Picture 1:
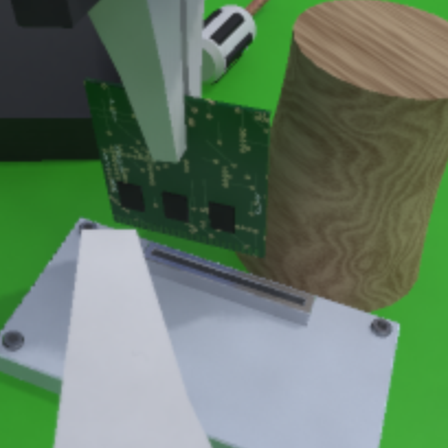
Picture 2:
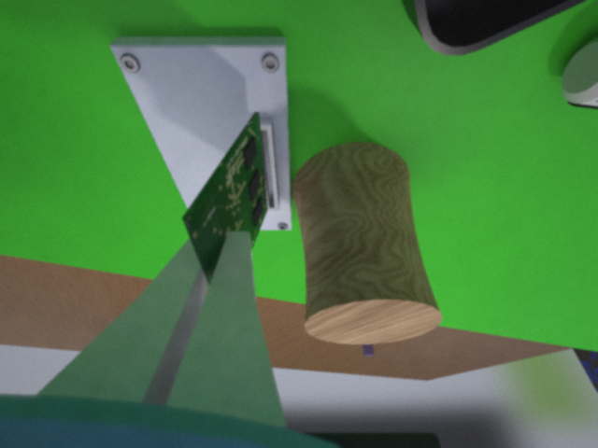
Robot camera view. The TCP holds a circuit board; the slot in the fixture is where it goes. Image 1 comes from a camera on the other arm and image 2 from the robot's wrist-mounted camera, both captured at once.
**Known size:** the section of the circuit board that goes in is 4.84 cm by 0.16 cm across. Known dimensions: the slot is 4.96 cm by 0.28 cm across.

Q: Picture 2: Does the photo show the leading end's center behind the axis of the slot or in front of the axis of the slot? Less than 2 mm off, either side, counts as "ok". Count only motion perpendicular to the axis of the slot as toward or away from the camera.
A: In front

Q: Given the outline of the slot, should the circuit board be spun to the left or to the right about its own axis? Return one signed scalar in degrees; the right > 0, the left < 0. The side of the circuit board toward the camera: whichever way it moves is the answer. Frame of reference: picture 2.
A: 0.0

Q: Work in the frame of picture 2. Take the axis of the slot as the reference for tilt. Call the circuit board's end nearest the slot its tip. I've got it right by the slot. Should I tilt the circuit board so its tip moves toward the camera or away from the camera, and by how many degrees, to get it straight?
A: Tip toward the camera, 5.0°

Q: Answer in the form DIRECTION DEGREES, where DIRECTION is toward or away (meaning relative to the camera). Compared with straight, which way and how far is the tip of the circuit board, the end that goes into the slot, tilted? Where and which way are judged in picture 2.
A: away 5.0
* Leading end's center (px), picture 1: x=187, y=237
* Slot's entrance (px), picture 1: x=227, y=275
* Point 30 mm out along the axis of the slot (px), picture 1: x=243, y=205
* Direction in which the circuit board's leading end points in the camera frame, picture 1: [0.10, 0.64, 0.76]
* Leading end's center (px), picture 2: x=262, y=167
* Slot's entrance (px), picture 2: x=268, y=174
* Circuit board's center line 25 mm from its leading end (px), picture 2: x=244, y=205
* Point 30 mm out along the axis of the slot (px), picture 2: x=263, y=222
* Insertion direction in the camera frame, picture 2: [0.00, -0.79, 0.61]
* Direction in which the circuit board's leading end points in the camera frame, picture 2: [0.18, -0.70, 0.69]
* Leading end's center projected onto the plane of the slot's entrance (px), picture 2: x=264, y=151
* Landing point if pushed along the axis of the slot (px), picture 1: x=183, y=262

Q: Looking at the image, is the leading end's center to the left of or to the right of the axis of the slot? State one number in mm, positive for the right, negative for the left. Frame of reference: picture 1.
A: -14.1

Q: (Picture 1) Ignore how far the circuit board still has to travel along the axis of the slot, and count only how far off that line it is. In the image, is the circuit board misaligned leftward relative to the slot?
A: Yes
